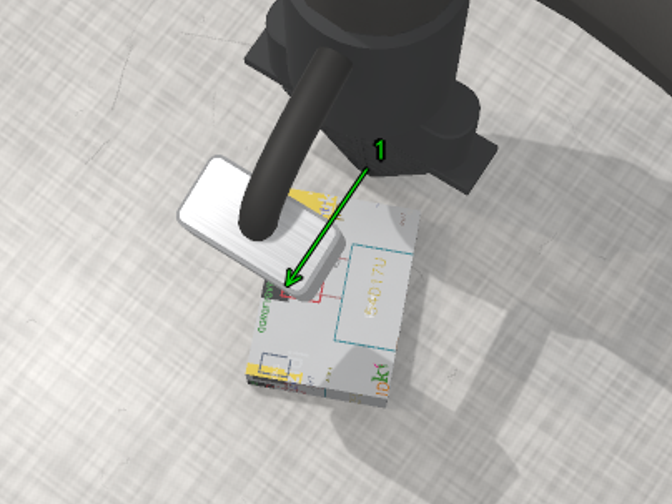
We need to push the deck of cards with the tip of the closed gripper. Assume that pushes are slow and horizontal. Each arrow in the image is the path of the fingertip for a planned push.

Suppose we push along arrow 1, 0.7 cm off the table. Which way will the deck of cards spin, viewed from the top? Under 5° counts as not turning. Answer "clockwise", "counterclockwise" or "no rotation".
counterclockwise

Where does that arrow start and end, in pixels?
From (366, 169) to (287, 284)
